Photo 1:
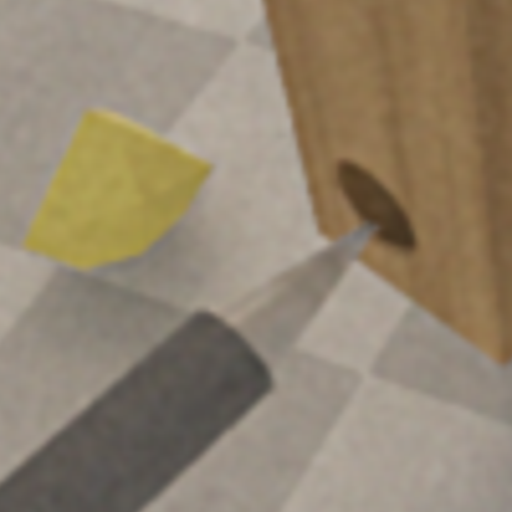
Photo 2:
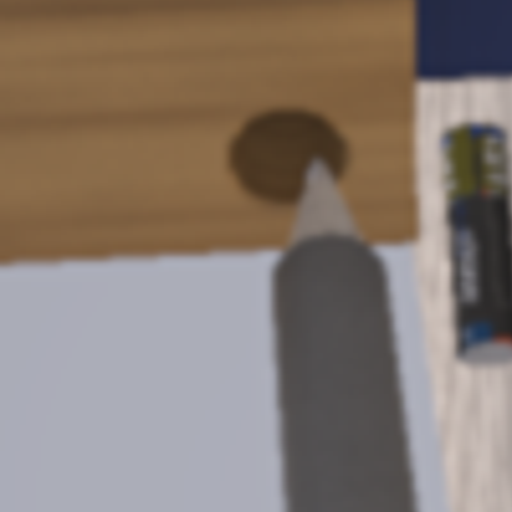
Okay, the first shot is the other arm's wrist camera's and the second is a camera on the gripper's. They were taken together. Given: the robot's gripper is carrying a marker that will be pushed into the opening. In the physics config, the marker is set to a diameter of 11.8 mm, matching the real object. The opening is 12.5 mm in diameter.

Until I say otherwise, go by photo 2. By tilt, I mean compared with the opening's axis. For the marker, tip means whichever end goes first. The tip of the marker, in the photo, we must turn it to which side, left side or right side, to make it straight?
right
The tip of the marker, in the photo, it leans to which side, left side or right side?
left
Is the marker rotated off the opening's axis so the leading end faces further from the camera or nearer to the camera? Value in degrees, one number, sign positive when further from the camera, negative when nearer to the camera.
2
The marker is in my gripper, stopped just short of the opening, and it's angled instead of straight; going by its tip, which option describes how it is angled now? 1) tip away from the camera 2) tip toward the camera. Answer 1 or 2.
1
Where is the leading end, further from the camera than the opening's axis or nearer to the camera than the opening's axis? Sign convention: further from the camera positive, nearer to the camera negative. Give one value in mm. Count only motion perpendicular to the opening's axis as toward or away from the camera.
0
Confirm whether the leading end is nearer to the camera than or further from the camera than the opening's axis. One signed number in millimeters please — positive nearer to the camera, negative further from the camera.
0
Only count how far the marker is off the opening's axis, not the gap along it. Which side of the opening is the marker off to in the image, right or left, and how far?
Right, 3 mm
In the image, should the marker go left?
Yes
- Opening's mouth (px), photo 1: (372, 208)
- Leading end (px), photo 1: (371, 226)
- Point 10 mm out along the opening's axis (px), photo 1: (306, 262)
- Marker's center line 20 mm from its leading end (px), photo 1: (242, 343)
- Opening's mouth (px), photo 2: (288, 161)
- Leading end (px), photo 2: (318, 164)
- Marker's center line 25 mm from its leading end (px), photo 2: (331, 305)
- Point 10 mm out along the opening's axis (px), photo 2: (290, 217)
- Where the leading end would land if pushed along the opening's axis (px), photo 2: (318, 162)
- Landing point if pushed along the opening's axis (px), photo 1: (374, 225)
